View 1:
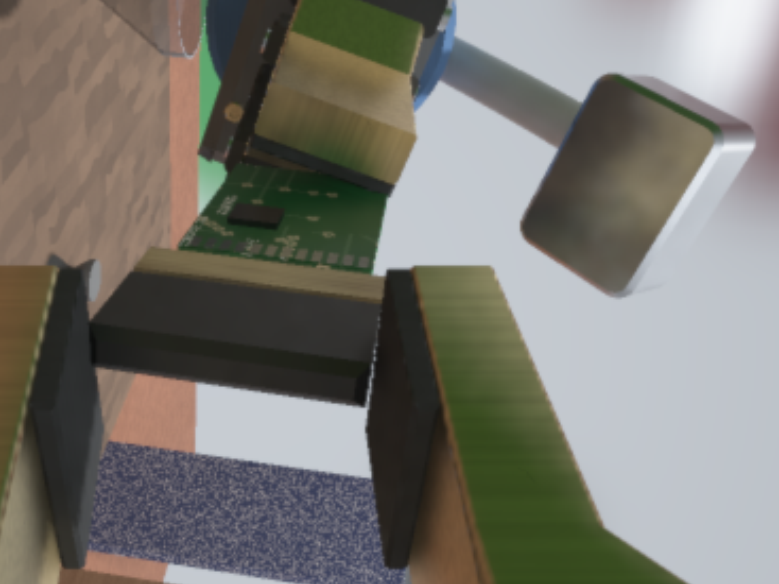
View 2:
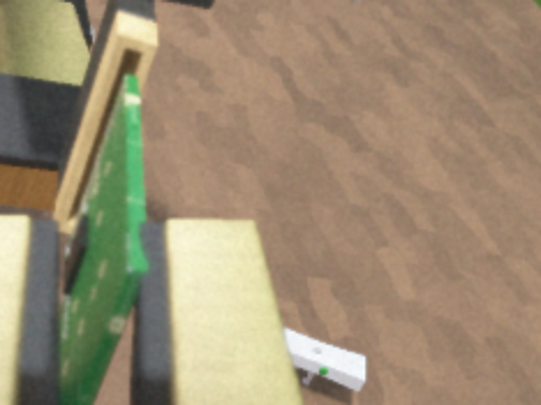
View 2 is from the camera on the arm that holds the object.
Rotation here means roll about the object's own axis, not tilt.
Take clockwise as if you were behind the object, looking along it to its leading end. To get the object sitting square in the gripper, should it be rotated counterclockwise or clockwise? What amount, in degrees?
16° counterclockwise
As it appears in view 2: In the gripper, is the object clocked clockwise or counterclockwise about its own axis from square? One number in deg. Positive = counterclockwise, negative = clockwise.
-16
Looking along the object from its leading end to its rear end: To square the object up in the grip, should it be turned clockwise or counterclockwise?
clockwise
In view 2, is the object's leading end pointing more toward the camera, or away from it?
away
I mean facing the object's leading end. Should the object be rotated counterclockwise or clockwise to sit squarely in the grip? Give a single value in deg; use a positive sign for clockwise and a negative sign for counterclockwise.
16
